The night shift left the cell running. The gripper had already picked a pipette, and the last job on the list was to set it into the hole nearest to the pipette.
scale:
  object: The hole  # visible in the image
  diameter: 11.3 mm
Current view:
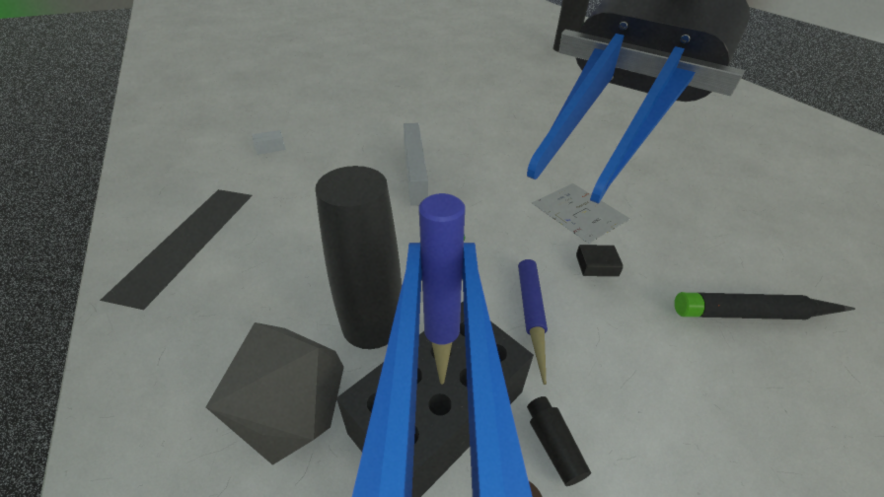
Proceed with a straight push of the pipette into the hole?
Not yet. Move the pipette 2 mm nearer to the camera. Then guide it straight in.
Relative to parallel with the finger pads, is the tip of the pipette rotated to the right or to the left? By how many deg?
0°
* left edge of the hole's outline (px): x=428, y=403
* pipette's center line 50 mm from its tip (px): x=442, y=312
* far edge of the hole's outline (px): x=440, y=393
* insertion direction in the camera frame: [-0.02, 0.73, 0.68]
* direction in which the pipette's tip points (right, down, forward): [0.00, 0.75, 0.66]
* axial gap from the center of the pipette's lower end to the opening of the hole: 18 mm
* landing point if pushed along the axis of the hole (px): x=441, y=400
